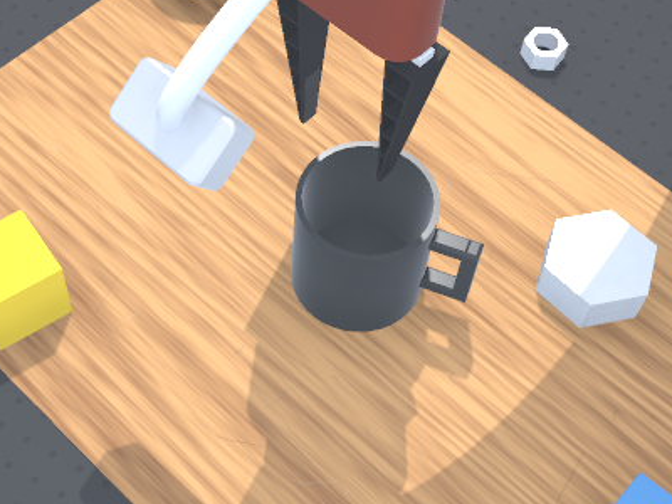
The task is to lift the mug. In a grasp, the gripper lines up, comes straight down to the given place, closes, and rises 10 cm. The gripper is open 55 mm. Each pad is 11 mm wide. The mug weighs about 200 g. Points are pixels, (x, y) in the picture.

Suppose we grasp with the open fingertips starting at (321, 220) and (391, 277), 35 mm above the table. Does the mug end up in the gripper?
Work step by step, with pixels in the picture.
Way in: a finger hits the mug at (399, 249).
Answer: No.
